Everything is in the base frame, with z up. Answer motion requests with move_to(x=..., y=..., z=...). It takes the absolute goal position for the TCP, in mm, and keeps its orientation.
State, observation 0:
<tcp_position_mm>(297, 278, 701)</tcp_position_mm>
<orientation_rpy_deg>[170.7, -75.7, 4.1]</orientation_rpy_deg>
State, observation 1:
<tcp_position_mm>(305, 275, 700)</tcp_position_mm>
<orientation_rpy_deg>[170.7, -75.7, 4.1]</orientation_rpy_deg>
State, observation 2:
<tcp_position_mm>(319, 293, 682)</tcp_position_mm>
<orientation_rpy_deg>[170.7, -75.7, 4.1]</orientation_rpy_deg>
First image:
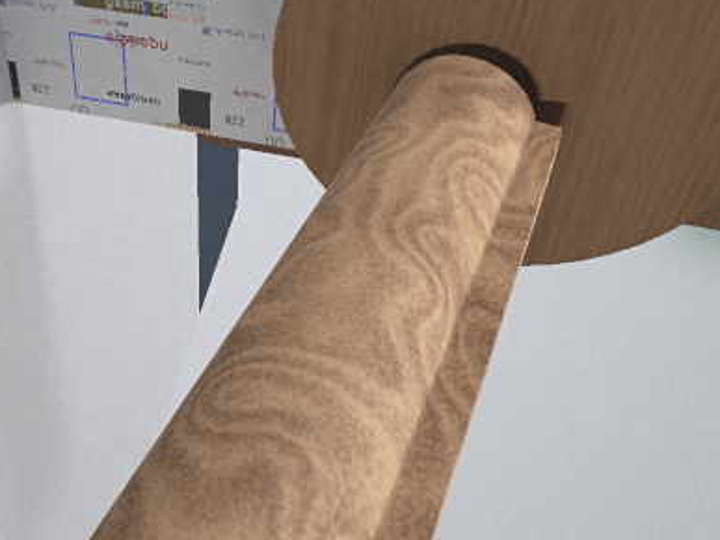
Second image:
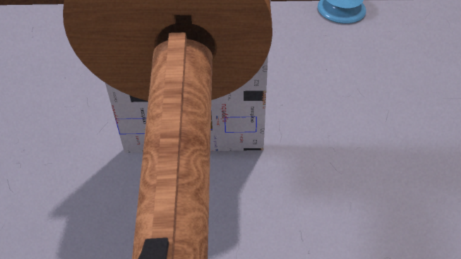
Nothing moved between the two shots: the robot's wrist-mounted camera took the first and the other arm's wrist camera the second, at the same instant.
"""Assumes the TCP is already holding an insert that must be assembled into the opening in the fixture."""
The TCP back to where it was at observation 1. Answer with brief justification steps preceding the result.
Now at (319, 293, 682)
Move by (-14, -18, 18)
x: 319 - 14 = 305
y: 293 - 18 = 275
z: 682 + 18 = 700
Answer: move_to(x=305, y=275, z=700)
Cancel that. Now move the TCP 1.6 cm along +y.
move_to(x=319, y=309, z=682)
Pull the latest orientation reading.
[170.7, -75.7, 4.1]
